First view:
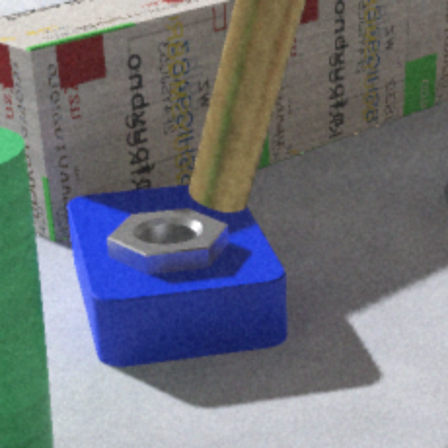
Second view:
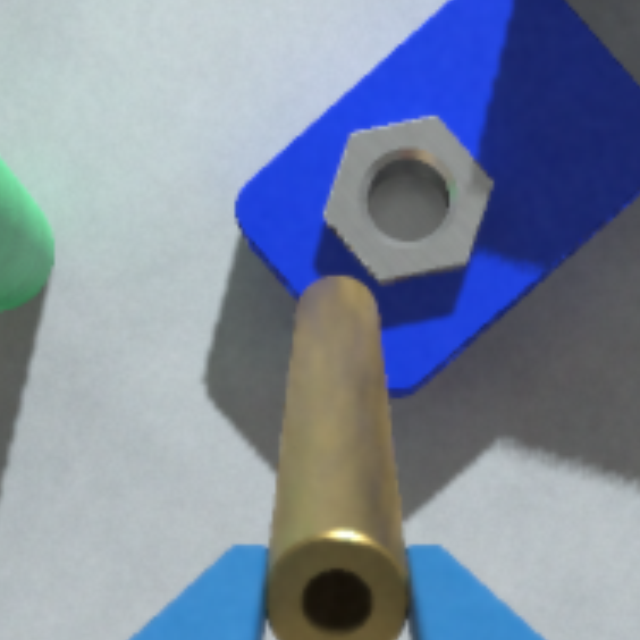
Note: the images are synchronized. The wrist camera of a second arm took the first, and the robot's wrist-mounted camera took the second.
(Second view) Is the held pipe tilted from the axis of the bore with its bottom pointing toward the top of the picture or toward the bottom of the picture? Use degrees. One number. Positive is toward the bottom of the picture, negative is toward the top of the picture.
-18

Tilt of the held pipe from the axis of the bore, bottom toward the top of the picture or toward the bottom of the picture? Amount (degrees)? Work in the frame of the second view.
18° up

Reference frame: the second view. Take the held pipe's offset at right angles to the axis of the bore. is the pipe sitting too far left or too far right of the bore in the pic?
too far left

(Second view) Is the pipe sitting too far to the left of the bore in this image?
Yes

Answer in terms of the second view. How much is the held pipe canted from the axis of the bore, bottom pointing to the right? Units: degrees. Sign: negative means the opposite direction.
-1

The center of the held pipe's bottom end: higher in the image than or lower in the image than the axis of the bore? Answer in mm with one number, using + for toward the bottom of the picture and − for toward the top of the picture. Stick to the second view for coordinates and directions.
+21

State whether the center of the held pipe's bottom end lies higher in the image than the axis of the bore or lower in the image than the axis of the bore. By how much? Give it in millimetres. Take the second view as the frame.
21 mm lower
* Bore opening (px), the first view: [167, 230]
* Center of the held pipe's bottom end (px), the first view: [218, 195]
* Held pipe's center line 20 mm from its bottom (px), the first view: [241, 108]
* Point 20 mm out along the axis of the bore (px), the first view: [161, 145]
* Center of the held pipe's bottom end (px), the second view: [336, 317]
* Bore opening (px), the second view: [408, 198]
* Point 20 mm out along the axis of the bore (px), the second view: [410, 174]
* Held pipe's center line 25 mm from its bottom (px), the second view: [336, 354]
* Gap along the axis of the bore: 16 mm
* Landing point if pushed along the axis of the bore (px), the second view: [339, 328]
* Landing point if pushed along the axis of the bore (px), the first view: [221, 264]
